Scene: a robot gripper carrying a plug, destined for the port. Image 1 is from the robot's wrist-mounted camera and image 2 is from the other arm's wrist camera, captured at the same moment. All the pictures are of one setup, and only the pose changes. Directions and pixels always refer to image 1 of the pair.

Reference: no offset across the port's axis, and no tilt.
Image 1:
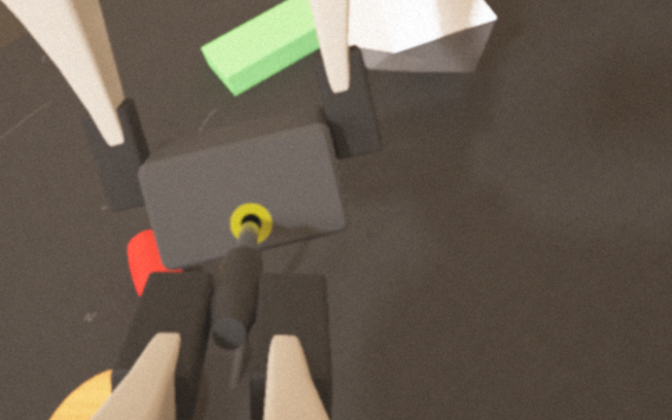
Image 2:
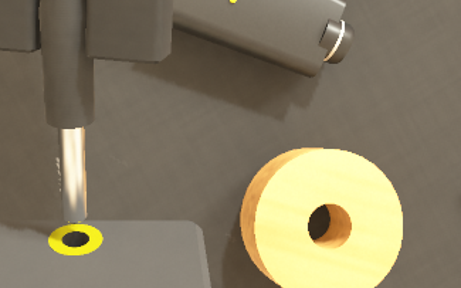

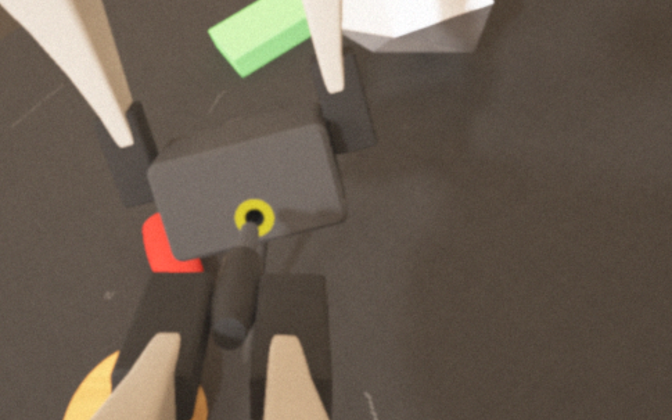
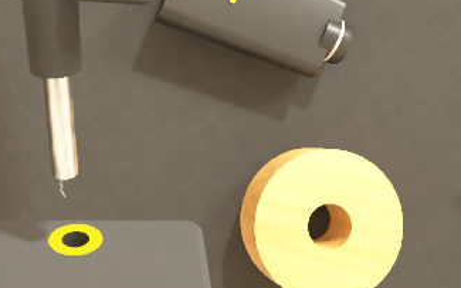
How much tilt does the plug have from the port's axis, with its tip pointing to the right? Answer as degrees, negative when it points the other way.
-0.2
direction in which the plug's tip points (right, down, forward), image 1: [0.02, -0.09, 1.00]
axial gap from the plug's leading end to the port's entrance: 13.5 mm

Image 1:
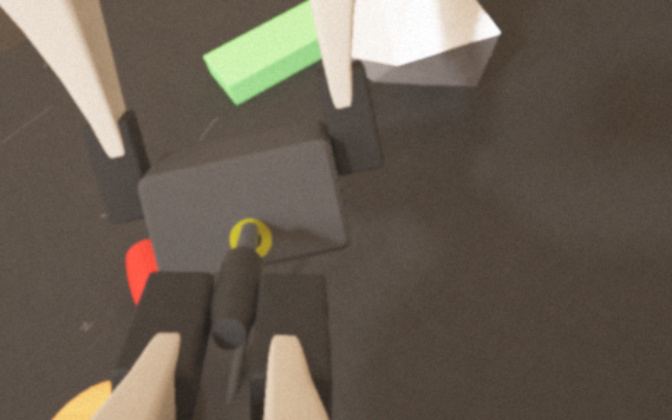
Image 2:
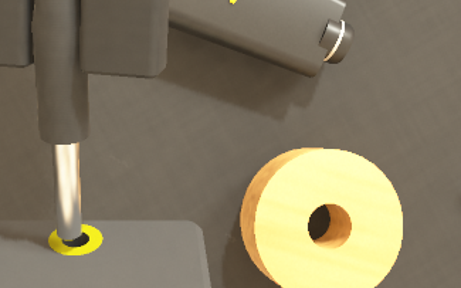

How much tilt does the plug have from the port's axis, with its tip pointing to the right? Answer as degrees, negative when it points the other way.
-0.4
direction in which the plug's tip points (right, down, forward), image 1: [0.02, -0.09, 1.00]
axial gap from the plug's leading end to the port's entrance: 2.7 mm

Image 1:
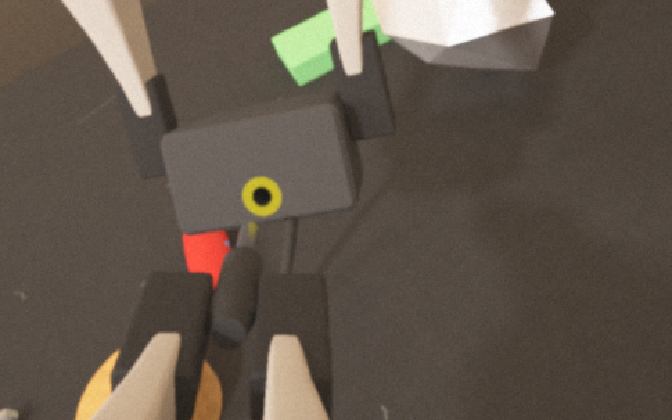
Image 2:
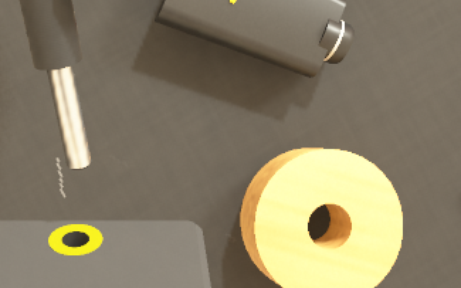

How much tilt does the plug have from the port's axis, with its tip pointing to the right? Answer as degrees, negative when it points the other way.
-8.9
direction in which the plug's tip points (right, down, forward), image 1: [0.02, -0.09, 1.00]
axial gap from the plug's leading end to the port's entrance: 11.8 mm
